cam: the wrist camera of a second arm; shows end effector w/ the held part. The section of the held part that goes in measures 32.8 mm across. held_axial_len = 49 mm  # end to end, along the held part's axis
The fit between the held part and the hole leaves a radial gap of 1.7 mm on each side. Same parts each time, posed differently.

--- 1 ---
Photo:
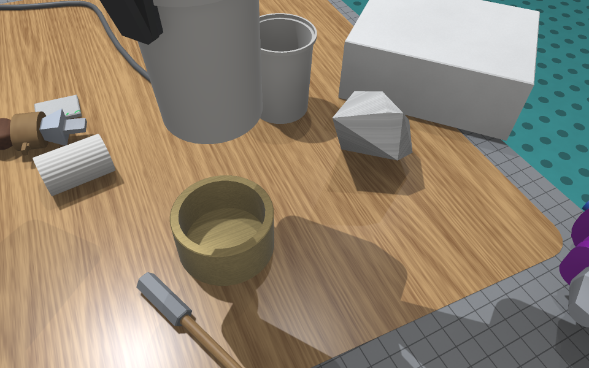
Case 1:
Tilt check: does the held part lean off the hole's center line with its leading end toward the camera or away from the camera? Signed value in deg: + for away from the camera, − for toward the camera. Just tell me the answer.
+1
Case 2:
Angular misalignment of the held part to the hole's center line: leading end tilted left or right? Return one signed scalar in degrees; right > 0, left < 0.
+2
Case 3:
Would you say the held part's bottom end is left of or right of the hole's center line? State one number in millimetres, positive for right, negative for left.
+1.8
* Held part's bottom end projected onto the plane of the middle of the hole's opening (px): [226, 214]

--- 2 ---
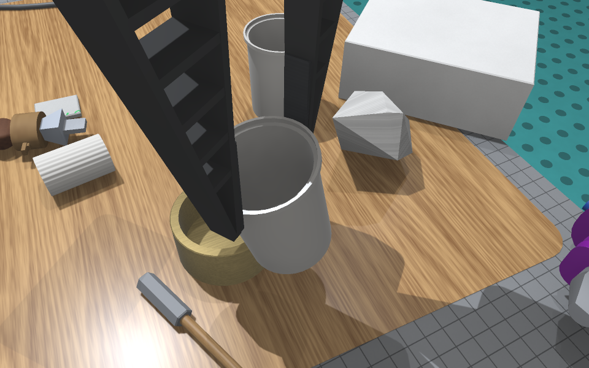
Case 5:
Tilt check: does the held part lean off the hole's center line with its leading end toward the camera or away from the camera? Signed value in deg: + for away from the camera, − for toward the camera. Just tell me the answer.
+6
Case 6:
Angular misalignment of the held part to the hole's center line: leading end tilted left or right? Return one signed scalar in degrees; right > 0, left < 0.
+13
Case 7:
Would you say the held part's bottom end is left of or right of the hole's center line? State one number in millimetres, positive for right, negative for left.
+26.9
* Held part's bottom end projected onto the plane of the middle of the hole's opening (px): [289, 241]

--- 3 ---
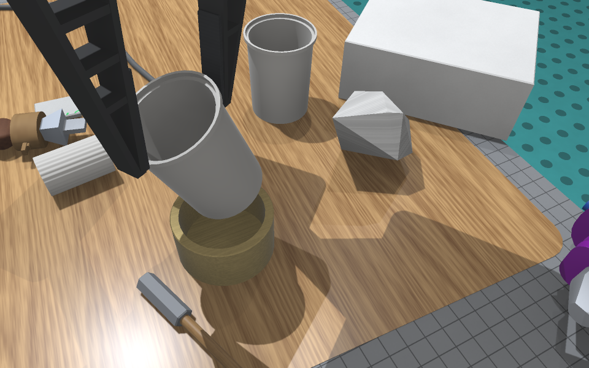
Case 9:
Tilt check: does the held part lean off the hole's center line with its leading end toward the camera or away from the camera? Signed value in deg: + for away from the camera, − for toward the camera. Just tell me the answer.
+9
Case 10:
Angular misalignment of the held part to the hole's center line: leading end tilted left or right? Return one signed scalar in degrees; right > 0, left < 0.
+20
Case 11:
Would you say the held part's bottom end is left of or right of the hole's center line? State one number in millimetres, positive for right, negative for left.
+3.0
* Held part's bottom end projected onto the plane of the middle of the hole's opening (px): [227, 196]

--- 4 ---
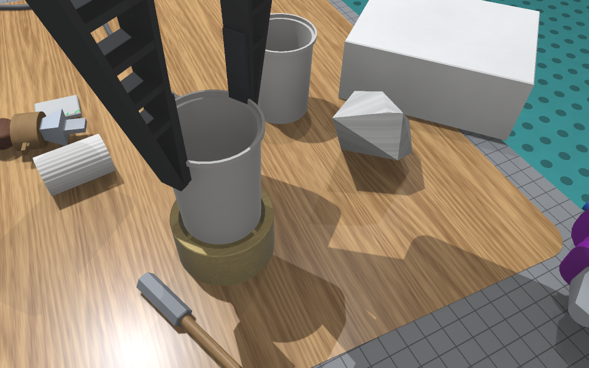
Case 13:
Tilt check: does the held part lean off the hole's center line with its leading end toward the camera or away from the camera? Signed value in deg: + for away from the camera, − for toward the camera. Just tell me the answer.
0
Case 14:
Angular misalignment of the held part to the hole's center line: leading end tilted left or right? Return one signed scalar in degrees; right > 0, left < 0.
0
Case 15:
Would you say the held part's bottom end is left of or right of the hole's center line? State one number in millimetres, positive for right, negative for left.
0.0
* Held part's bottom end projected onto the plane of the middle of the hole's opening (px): [222, 212]

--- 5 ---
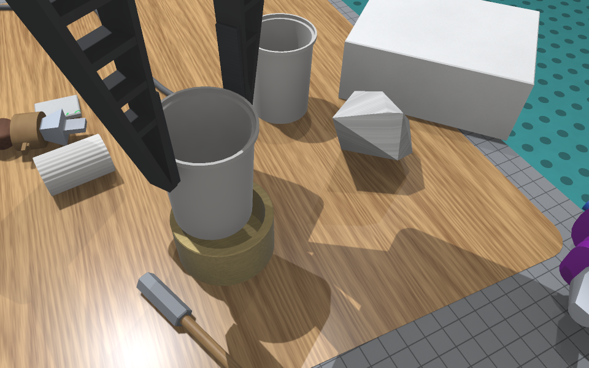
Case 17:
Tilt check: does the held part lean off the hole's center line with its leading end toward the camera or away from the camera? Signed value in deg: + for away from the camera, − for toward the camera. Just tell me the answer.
+3
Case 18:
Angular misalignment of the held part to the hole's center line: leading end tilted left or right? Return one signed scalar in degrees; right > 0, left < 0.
-1
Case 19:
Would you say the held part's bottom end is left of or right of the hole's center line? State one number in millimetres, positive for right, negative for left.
-3.2
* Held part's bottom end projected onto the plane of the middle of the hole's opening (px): [213, 208]

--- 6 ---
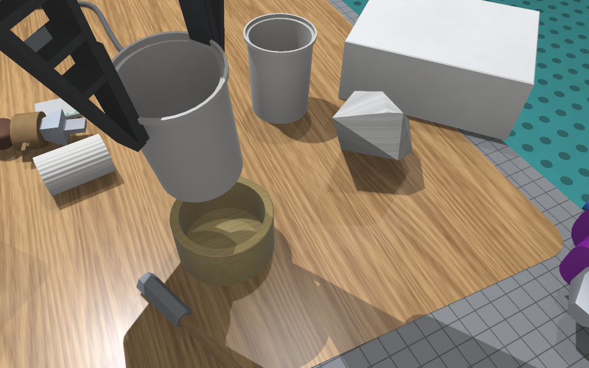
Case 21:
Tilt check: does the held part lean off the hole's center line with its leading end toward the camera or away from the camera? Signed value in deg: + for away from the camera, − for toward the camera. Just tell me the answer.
+7
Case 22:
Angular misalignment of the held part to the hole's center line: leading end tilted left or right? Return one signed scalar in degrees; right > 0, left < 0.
+6
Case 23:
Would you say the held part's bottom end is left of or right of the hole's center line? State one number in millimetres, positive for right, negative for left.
-5.4
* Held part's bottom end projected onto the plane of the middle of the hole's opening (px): [207, 205]
